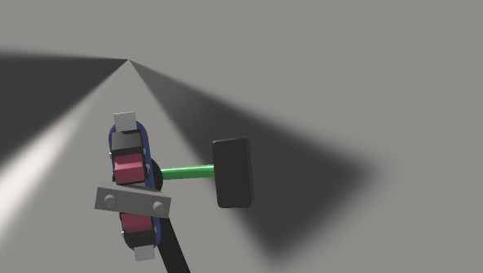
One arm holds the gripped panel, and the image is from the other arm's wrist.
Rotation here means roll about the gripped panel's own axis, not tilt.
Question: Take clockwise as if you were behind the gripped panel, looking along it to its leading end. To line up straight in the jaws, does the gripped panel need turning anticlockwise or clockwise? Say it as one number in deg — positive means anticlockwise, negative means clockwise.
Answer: -17
